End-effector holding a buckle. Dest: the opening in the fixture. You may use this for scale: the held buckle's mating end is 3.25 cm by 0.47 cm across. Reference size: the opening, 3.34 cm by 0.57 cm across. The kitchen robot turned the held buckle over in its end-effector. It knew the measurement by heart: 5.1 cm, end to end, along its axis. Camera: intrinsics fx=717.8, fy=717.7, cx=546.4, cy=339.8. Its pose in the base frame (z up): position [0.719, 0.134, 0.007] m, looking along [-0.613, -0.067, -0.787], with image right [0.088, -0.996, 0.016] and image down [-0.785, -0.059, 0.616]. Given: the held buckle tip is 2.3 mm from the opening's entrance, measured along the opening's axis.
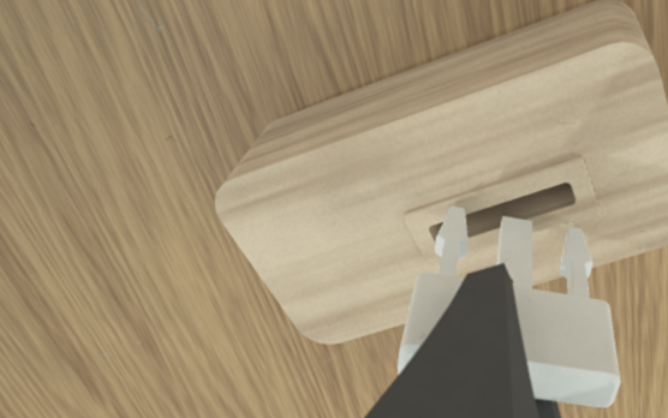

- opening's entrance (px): x=501, y=215
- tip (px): x=515, y=227
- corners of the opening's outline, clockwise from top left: x=427, y=227, x=569, y=180, x=577, y=203, x=437, y=247
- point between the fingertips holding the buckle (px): x=508, y=312
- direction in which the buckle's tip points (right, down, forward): [-0.02, -0.62, 0.79]
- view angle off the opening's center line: 28 degrees
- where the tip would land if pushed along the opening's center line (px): x=515, y=221
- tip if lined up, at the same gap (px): x=501, y=220
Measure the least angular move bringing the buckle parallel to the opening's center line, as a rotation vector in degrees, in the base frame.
[0, 0, 0]
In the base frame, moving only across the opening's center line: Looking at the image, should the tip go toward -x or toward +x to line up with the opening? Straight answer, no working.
+x
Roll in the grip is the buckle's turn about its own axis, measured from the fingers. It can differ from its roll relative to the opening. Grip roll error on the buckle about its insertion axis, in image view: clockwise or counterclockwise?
clockwise
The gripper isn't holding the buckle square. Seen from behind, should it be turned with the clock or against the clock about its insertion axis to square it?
It should be turned against the clock.
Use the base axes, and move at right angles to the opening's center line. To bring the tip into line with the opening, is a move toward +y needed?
yes
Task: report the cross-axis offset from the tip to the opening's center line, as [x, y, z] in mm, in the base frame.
[1.4, 3.2, 0.0]
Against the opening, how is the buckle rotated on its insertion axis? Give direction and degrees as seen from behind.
Clockwise 31°
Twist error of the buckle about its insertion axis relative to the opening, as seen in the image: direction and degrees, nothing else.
clockwise 31°
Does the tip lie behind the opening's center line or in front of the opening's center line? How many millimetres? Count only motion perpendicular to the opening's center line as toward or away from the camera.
behind, 1.4 mm
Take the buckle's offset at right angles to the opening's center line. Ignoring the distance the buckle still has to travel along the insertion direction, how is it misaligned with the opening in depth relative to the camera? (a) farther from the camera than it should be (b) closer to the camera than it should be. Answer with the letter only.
a
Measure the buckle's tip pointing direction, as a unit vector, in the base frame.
[0.00, 0.00, -1.00]
